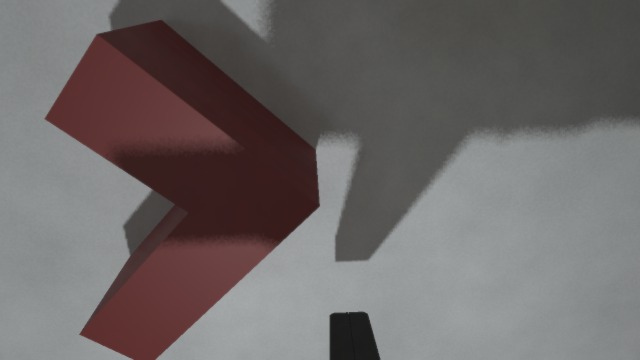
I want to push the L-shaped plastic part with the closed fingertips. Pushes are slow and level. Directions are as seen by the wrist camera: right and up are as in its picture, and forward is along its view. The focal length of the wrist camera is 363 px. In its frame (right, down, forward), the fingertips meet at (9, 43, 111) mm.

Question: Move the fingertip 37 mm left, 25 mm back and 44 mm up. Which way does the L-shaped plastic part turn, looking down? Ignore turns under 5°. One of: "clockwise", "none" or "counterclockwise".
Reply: counterclockwise
